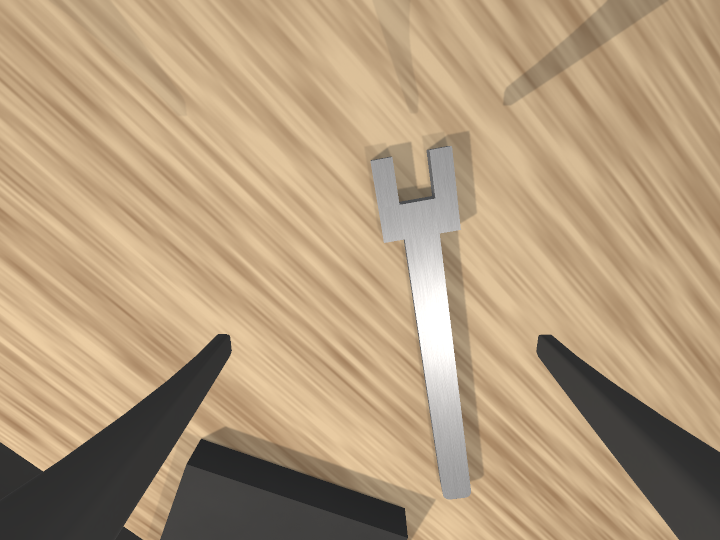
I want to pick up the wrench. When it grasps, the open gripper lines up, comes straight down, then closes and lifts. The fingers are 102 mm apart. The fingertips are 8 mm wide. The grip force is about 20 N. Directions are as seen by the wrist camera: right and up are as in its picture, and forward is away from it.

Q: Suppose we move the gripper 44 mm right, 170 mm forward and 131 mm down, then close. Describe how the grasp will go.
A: It swings in the fingers, since they grip too far from its center of mass.

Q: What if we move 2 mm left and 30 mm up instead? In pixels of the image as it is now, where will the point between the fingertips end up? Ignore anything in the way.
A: (378, 254)

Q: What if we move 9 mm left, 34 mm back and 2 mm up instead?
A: (352, 359)

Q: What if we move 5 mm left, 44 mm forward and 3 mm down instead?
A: (365, 331)

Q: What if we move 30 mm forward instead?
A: (378, 329)

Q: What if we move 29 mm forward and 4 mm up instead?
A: (378, 320)

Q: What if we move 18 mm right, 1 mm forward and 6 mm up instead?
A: (435, 325)

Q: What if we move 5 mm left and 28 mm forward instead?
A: (366, 330)

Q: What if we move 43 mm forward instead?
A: (377, 325)
